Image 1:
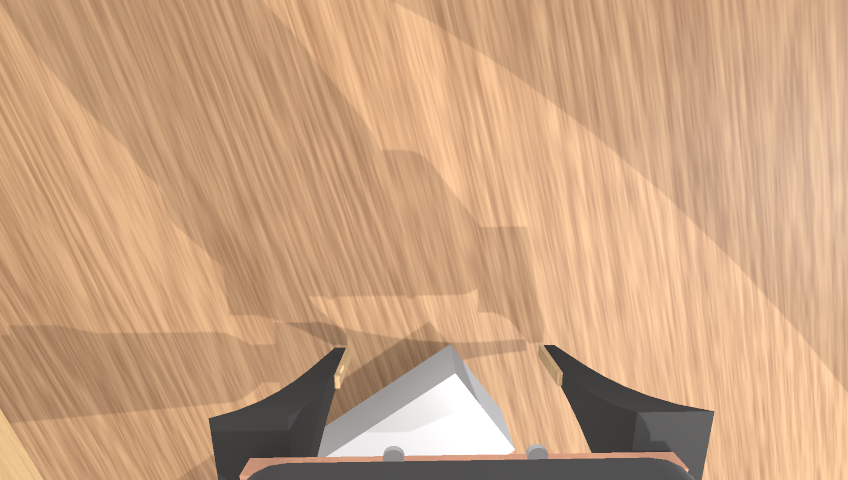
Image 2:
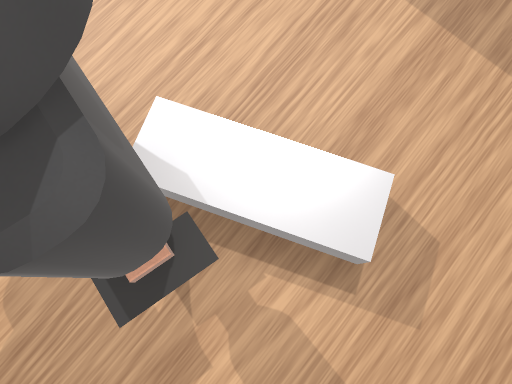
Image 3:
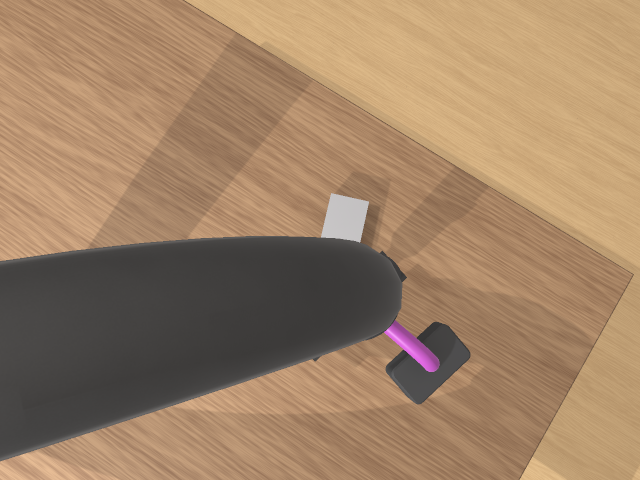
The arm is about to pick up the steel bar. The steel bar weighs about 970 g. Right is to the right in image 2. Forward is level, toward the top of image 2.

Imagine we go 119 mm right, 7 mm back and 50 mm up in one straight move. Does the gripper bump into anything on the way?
Yes
